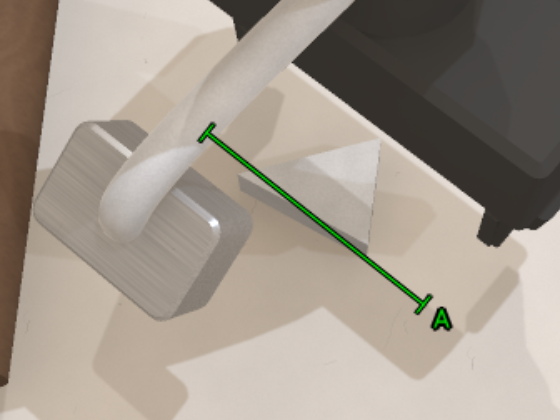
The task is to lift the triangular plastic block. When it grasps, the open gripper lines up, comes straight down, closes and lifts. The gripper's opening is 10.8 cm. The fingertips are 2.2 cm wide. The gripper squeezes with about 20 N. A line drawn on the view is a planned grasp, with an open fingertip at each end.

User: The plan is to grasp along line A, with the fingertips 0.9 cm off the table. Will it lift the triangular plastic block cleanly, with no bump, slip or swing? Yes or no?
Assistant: Yes
